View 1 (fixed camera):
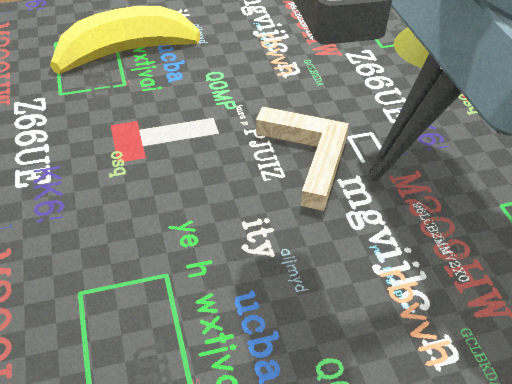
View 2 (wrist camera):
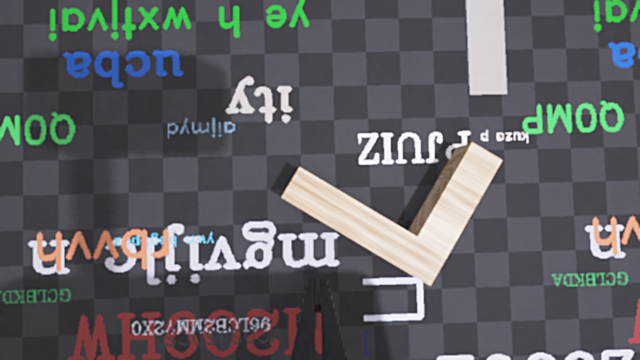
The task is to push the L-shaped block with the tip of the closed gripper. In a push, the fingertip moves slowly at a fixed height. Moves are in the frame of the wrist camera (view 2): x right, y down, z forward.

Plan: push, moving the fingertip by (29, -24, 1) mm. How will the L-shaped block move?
It slides along with almost no turn.
